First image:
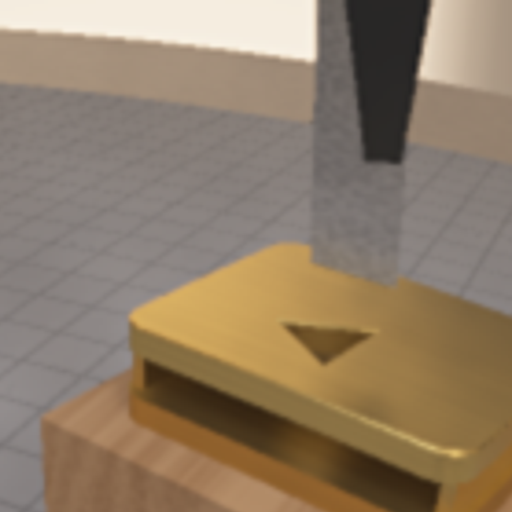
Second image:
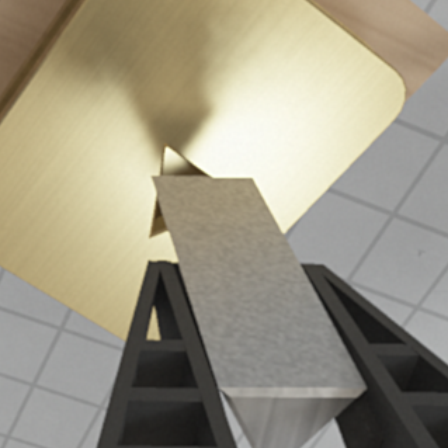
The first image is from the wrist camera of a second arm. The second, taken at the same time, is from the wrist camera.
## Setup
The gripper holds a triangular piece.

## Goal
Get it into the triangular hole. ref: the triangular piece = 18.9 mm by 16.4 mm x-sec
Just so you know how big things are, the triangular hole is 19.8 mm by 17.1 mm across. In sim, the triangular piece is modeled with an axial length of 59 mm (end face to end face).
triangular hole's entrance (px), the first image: [326, 337]
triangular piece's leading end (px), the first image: [365, 268]
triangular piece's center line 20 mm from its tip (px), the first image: [371, 174]
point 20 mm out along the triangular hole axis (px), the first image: [336, 246]
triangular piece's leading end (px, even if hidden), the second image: [196, 200]
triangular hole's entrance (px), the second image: [186, 195]
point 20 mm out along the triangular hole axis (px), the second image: [199, 241]
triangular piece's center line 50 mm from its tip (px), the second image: [267, 379]
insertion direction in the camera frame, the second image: [0.04, -0.51, 0.86]
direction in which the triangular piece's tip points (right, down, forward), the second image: [-0.03, -0.56, 0.83]
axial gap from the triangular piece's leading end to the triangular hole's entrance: 15.6 mm
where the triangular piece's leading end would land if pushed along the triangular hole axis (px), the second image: [186, 166]
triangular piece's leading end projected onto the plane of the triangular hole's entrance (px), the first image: [357, 338]
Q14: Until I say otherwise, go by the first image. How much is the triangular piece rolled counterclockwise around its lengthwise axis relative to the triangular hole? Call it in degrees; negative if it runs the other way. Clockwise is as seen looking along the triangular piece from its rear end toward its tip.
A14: 32.3
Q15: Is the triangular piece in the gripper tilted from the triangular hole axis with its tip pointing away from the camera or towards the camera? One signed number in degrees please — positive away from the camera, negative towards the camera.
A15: 4.2
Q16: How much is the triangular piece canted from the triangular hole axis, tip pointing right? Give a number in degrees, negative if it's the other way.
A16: 2.9
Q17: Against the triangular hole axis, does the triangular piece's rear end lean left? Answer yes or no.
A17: yes
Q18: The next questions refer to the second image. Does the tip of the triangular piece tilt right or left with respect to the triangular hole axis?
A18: left
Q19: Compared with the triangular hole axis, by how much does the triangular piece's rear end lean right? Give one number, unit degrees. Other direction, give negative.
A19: 2.5
